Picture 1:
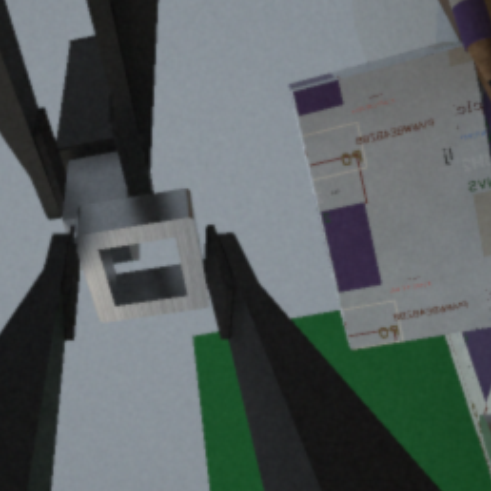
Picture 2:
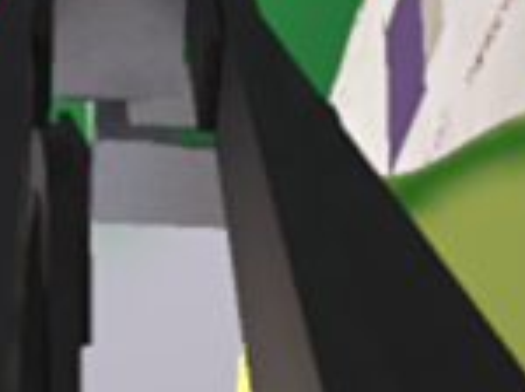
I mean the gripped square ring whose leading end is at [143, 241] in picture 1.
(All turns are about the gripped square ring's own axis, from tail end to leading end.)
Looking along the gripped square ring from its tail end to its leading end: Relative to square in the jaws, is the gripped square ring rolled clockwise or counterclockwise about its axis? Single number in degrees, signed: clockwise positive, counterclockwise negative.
-12

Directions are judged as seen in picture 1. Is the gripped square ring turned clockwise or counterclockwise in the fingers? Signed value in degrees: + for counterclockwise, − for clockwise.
+12

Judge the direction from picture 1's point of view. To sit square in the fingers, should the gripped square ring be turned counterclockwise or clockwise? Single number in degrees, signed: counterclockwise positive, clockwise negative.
-12
